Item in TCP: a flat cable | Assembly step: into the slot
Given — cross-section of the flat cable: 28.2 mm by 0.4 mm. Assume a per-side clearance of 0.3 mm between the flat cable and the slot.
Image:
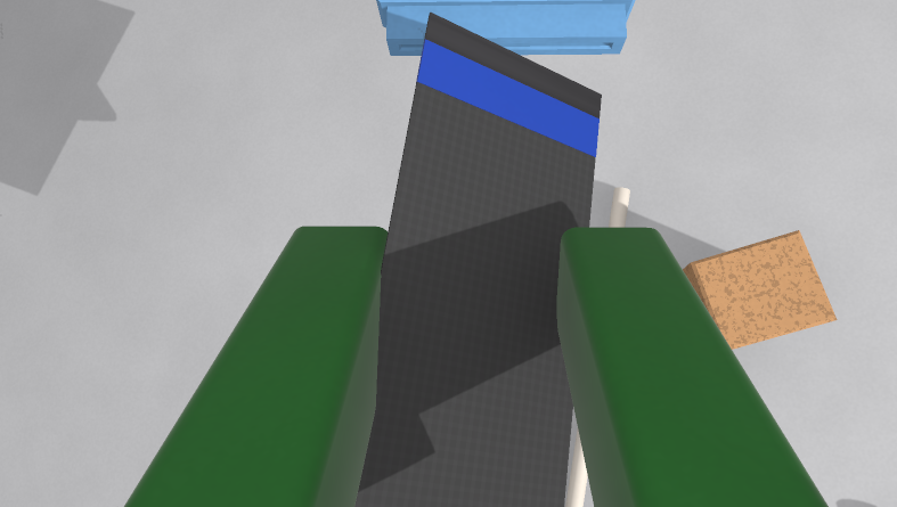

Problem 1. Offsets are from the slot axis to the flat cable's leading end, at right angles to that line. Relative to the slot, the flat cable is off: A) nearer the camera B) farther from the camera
A
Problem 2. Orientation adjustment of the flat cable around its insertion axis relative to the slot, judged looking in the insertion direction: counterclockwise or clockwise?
counterclockwise
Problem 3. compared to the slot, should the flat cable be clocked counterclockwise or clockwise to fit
counterclockwise
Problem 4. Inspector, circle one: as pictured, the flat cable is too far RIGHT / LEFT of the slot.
Right
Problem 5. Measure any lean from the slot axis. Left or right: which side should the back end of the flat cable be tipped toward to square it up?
Right
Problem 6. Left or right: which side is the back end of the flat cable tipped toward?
Left
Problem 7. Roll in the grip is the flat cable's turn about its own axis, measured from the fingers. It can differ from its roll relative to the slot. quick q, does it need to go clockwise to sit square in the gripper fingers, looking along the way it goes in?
no
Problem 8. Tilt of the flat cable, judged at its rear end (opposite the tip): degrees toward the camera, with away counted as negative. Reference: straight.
4°
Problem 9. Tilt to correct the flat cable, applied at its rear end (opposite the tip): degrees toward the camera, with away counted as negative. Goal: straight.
-4°
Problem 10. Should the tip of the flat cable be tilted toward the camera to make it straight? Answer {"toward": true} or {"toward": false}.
{"toward": true}
